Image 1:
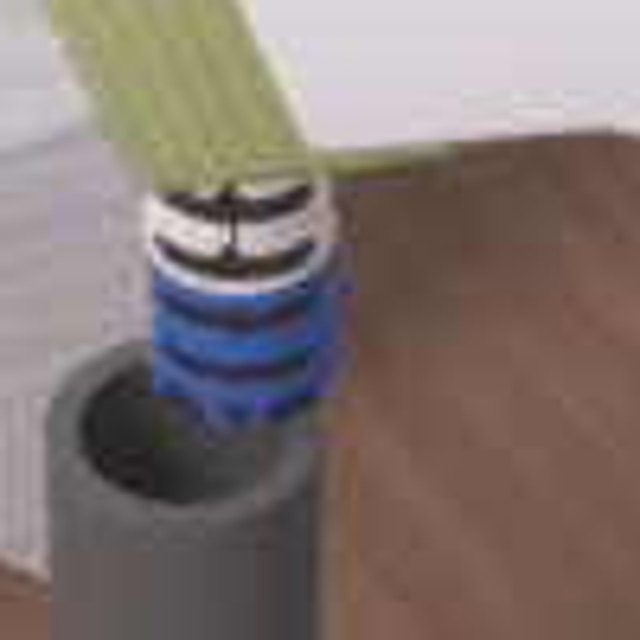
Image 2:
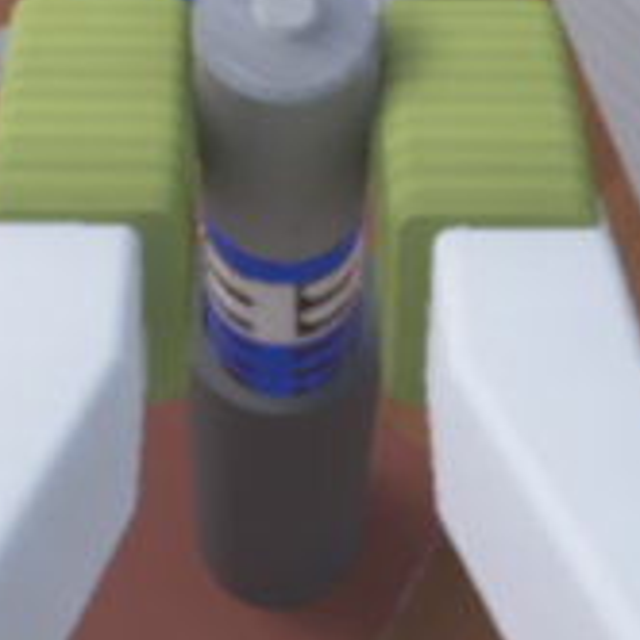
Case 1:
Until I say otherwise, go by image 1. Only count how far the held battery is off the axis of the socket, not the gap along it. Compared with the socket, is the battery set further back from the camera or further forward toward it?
Further forward
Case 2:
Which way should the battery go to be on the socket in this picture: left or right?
left
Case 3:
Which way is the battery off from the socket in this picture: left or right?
right
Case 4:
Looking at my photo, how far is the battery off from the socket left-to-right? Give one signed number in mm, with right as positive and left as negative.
+3.6 mm
